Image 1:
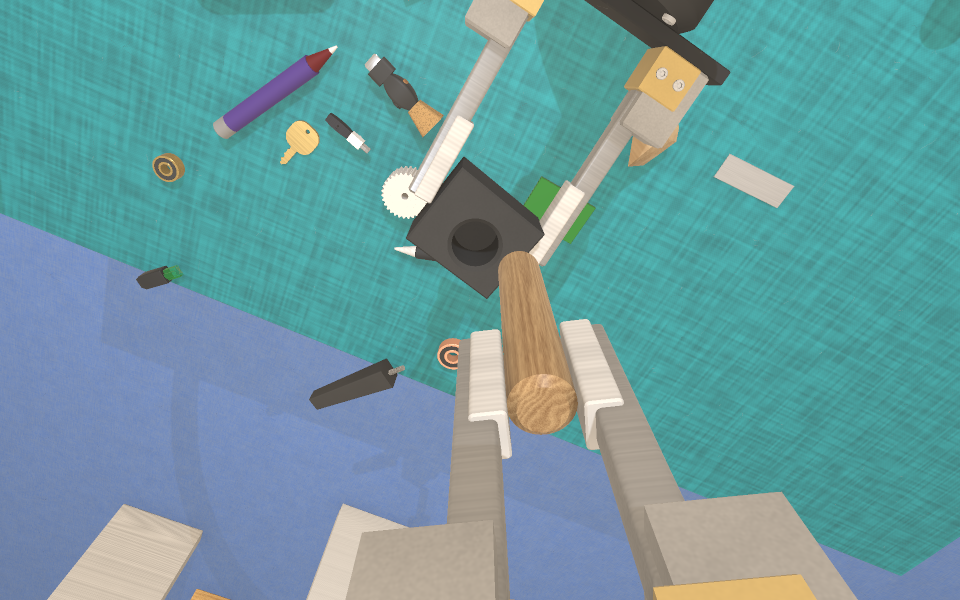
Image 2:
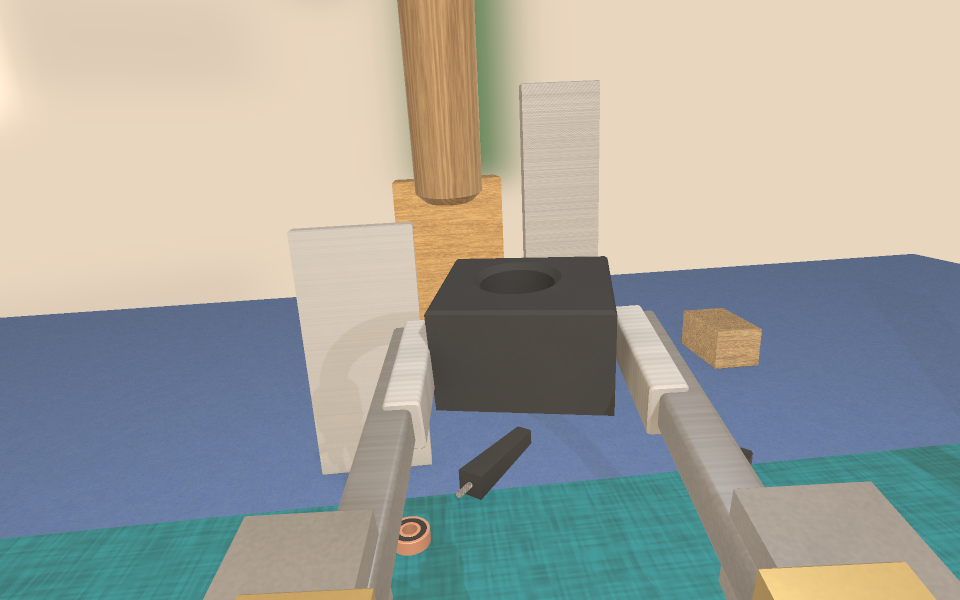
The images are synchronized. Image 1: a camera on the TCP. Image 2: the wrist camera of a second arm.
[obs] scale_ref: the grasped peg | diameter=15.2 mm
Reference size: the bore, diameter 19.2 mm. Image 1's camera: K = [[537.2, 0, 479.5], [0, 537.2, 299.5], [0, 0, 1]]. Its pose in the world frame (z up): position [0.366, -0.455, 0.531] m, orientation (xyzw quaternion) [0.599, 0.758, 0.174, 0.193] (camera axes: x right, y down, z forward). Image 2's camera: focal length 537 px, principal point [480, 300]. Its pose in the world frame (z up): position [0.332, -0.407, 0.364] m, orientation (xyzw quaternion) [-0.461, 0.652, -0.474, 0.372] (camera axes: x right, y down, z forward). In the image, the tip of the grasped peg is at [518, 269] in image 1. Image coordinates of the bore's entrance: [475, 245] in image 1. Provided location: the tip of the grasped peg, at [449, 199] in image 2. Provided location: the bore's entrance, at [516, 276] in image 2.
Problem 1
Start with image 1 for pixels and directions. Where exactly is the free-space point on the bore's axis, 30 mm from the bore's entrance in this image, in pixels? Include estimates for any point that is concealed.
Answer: [474, 272]

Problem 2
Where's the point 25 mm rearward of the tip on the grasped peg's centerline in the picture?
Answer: [522, 293]

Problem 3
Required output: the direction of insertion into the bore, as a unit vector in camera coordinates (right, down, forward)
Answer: [0.00, -0.41, 0.91]

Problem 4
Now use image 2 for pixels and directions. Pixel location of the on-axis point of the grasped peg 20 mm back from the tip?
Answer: [443, 106]

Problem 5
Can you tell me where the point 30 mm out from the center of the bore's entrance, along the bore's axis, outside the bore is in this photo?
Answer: [510, 157]

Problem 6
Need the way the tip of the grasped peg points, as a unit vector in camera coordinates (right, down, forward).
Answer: [0.04, 0.91, 0.42]

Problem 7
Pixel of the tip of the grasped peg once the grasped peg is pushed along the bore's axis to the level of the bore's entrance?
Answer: [458, 290]

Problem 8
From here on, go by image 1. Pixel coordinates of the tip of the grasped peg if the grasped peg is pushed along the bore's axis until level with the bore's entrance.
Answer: [514, 249]

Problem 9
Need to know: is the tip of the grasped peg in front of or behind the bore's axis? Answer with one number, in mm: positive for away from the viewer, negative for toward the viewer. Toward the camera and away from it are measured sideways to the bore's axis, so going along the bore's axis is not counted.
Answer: 3.2

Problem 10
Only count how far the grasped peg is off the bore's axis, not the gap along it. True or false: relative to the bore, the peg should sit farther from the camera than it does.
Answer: False

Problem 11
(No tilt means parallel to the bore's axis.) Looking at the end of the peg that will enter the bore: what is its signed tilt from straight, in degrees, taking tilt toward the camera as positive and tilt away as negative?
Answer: -2°

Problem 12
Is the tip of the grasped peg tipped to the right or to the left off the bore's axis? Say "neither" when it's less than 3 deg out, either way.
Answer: neither

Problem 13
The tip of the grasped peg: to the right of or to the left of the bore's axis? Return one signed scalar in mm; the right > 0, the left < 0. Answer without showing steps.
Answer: 15.9

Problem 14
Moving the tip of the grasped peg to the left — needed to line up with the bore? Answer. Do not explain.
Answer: yes
